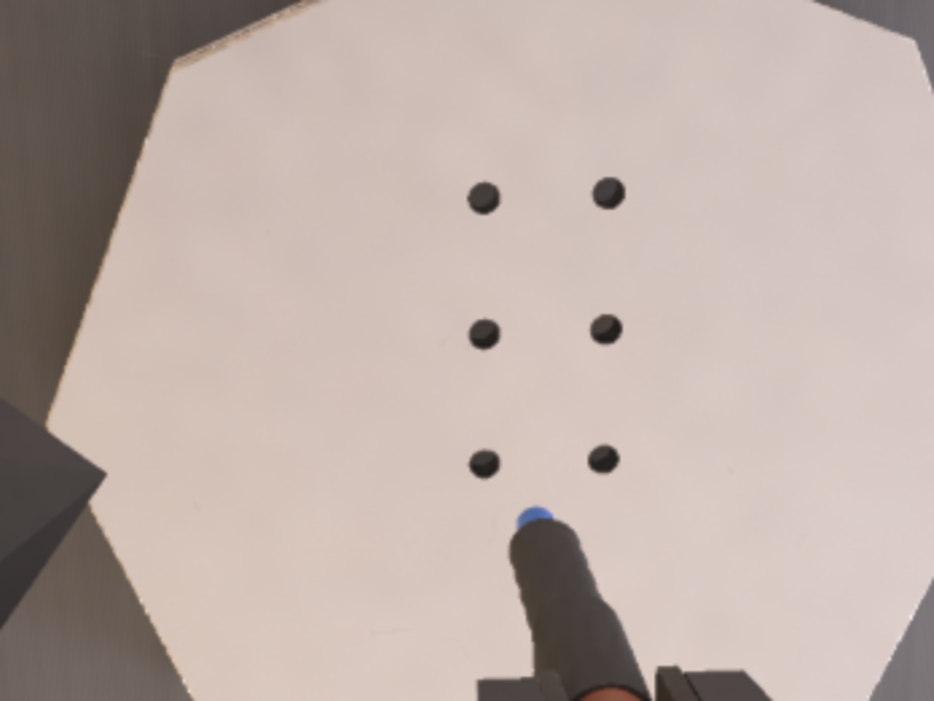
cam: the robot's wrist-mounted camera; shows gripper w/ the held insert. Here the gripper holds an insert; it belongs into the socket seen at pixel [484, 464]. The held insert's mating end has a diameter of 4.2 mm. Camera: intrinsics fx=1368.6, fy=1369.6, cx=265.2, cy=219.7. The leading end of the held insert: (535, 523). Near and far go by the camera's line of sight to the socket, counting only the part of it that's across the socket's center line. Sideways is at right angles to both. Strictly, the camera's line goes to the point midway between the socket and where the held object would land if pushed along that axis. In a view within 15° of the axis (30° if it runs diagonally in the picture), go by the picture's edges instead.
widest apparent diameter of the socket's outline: 32 px
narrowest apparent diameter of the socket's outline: 30 px
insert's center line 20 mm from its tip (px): (568, 620)
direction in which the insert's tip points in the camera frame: [0.04, -0.24, 0.97]
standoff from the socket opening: 39 mm
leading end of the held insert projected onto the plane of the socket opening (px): (480, 394)
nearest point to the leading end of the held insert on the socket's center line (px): (540, 608)
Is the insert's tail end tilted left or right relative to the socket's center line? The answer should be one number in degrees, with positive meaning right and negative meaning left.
-2
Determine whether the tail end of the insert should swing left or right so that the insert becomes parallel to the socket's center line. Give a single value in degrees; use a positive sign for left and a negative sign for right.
-2
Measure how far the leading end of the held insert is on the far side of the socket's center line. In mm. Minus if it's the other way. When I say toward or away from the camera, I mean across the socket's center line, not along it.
-10
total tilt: 2°
